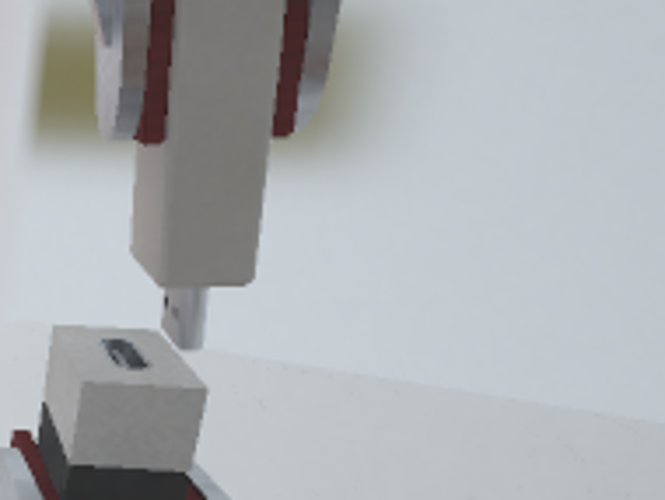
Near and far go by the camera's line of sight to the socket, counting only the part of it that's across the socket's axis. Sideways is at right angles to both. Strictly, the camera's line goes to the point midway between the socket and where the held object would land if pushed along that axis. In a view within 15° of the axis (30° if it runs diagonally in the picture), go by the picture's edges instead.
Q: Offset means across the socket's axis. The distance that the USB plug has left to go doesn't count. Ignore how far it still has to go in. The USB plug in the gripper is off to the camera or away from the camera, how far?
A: Away from the camera, 7 mm.
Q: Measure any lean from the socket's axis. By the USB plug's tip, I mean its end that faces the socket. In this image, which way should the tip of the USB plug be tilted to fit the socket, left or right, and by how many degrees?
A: Left, 6 degrees
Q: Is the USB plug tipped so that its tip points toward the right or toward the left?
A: Its tip points toward the right.
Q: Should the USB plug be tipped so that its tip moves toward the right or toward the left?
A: Its tip should move toward the left.
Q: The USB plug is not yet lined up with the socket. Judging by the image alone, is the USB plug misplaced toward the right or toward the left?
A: Toward the right
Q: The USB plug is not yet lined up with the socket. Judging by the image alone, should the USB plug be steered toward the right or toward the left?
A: Toward the left
